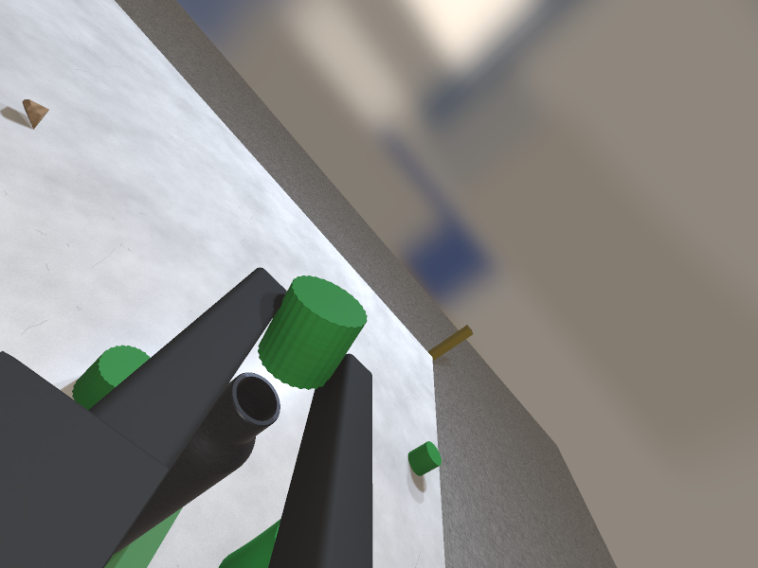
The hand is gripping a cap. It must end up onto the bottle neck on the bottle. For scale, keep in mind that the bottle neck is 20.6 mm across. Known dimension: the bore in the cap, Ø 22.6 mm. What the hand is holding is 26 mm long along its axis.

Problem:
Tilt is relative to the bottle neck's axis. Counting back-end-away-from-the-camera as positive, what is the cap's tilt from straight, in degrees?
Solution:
-3.7 degrees

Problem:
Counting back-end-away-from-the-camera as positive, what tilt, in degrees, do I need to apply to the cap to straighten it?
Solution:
3.7 degrees

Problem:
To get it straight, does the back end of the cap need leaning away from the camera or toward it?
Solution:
Away from the camera

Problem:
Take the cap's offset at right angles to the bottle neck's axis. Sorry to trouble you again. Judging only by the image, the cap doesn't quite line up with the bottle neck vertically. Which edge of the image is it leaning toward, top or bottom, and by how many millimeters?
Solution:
Top, 2 mm

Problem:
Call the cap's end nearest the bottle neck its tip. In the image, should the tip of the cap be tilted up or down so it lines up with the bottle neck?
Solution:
up

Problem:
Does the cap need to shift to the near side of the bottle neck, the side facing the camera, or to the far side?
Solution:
near
